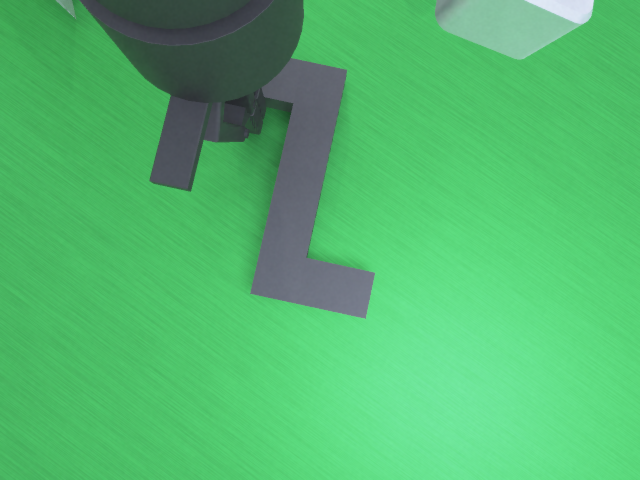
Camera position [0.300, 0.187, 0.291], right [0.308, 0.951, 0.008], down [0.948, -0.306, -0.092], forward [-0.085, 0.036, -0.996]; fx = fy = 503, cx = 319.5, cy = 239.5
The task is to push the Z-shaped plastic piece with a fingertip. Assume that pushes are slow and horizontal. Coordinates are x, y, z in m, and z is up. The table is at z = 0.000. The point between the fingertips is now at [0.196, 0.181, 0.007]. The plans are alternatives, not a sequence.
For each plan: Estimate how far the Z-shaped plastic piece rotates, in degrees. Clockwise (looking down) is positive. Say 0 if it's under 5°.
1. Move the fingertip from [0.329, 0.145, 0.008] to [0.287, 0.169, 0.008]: 0
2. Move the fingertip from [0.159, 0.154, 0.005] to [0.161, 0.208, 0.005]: 16
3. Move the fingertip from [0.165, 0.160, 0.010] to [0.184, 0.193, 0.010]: 12
